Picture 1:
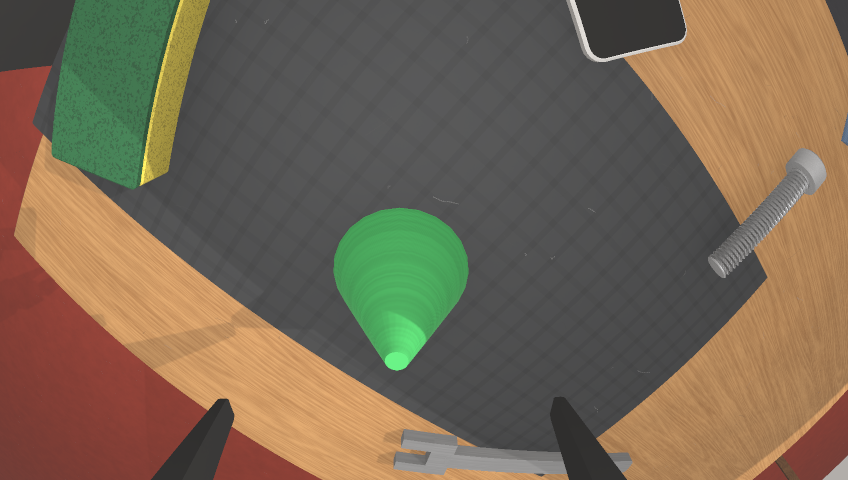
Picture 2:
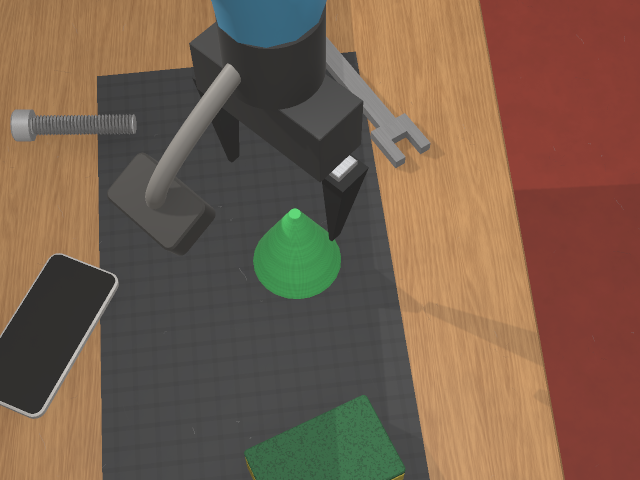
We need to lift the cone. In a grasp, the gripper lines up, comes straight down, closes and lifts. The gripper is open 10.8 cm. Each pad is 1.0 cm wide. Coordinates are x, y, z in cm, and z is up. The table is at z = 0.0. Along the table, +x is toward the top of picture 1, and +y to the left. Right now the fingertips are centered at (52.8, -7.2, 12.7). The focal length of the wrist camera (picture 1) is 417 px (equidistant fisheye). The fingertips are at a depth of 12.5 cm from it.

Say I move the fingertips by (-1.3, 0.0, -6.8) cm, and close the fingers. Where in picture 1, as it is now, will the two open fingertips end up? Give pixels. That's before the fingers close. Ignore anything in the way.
(284, 328) and (508, 325)

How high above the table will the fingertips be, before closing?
5.9 cm

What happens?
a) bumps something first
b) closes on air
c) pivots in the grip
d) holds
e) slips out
d

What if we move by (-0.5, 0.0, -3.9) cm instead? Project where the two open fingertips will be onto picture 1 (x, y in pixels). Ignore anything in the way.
(265, 350) and (524, 347)

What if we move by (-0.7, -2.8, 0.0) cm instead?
(313, 428) and (620, 410)

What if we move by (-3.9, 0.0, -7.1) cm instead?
(294, 365) and (502, 362)

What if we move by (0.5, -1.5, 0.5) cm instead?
(262, 410) and (600, 400)

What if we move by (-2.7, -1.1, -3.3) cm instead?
(296, 400) and (545, 394)

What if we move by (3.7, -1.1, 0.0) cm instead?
(232, 319) and (605, 311)
